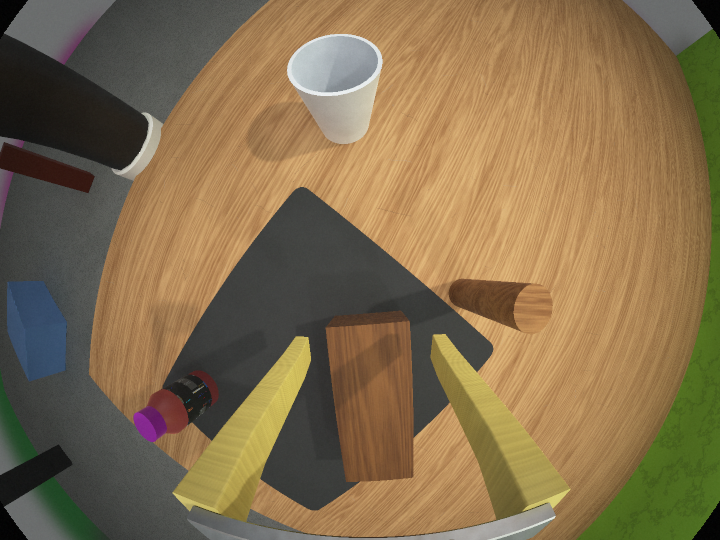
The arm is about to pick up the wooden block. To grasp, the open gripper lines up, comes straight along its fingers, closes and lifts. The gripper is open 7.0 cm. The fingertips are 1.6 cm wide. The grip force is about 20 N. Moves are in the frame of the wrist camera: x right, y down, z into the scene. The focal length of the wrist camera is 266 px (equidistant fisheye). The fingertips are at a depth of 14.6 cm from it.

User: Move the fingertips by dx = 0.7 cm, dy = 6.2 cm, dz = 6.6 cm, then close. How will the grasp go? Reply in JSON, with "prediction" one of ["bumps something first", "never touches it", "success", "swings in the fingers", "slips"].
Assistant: {"prediction": "success"}

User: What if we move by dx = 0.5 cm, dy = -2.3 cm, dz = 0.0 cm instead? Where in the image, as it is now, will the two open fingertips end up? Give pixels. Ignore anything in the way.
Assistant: (316, 309) and (440, 306)

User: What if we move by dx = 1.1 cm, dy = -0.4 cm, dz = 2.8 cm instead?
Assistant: (332, 331) and (436, 328)
